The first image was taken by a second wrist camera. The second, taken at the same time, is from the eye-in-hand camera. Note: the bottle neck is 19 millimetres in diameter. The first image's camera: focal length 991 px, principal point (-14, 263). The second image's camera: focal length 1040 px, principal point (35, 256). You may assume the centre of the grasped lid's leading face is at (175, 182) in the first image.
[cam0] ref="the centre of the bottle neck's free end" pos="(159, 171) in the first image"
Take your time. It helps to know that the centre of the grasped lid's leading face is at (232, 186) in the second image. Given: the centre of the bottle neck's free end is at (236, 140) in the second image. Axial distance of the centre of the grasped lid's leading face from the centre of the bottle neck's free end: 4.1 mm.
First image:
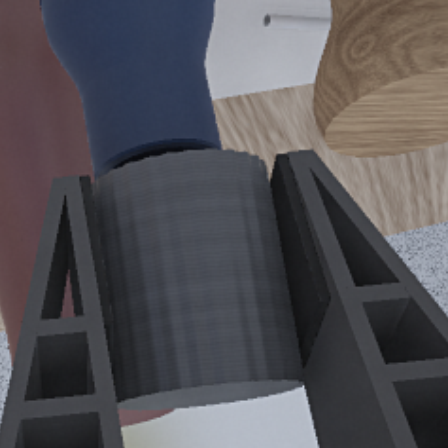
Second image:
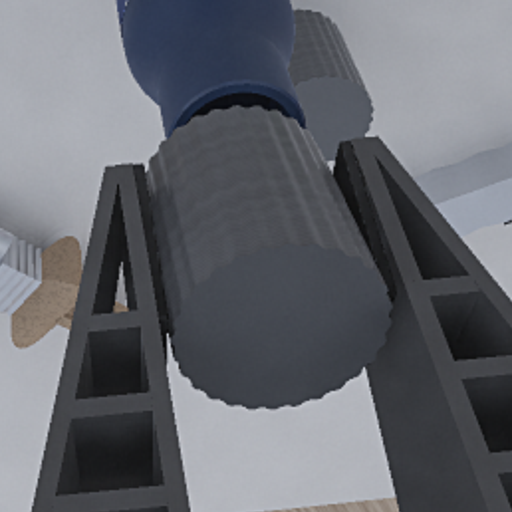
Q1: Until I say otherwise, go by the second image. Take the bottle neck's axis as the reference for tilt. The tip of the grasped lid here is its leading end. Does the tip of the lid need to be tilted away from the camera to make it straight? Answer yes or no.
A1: no
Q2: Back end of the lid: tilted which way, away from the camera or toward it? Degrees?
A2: Toward the camera, 4°
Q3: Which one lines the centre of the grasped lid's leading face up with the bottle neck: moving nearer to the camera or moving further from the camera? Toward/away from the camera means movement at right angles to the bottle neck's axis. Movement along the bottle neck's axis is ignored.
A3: nearer
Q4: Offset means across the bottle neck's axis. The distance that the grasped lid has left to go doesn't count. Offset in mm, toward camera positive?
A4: -4.3 mm
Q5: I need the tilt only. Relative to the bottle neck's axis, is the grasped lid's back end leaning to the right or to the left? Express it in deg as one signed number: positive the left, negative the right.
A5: -3
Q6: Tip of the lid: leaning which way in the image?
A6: Left
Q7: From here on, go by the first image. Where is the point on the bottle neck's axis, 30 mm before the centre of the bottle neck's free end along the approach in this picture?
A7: (197, 370)
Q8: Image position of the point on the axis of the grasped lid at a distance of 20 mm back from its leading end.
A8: (196, 321)
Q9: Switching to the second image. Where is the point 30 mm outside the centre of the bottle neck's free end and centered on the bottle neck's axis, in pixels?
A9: (278, 293)
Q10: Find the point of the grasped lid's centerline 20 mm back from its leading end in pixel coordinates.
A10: (262, 277)
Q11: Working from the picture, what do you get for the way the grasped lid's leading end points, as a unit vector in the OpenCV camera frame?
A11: [-0.03, -0.60, 0.80]
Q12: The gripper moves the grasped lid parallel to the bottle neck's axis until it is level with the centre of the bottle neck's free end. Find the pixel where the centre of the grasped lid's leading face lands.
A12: (227, 168)
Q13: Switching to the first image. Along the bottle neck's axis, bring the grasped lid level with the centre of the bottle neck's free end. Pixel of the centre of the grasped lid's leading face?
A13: (170, 156)
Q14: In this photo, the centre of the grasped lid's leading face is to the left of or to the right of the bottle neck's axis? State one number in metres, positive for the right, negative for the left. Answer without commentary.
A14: 0.0020
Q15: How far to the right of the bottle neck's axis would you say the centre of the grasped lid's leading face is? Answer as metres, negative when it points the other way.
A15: 0.0020
